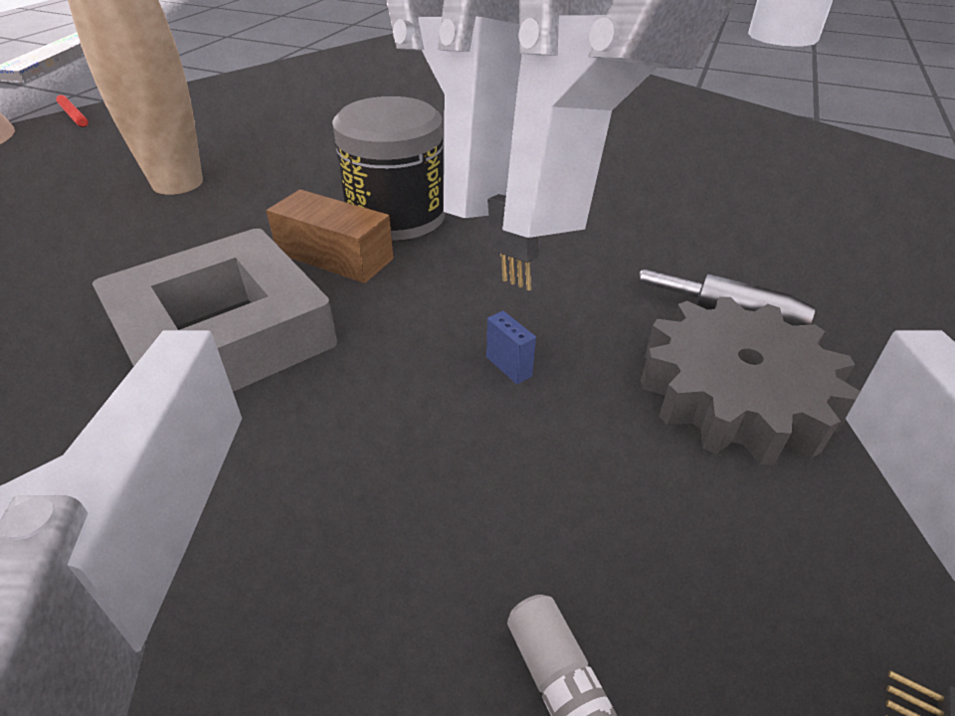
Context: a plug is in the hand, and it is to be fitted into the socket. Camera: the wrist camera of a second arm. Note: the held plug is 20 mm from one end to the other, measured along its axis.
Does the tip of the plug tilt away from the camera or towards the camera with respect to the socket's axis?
Towards
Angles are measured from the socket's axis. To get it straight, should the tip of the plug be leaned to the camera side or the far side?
Lean it 8° to the far side.
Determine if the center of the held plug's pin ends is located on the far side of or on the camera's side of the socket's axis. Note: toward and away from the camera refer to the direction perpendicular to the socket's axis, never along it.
Far side
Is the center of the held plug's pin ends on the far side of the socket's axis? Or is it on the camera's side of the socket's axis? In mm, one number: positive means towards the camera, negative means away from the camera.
-1.1
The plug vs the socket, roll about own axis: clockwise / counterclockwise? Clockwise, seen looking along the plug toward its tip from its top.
Counterclockwise
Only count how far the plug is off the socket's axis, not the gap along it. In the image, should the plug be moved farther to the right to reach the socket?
No
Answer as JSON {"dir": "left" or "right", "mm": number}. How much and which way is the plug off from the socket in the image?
{"dir": "right", "mm": 0.7}
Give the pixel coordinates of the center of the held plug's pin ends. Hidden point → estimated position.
[516, 284]
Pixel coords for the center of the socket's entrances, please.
[511, 327]
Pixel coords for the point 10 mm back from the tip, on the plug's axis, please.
[514, 244]
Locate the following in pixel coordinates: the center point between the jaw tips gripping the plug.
[513, 219]
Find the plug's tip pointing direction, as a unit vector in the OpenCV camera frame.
[0.09, 0.82, 0.56]
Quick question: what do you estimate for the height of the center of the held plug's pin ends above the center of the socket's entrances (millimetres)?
11.9
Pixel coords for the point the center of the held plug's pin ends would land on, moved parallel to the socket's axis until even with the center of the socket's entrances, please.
[514, 324]
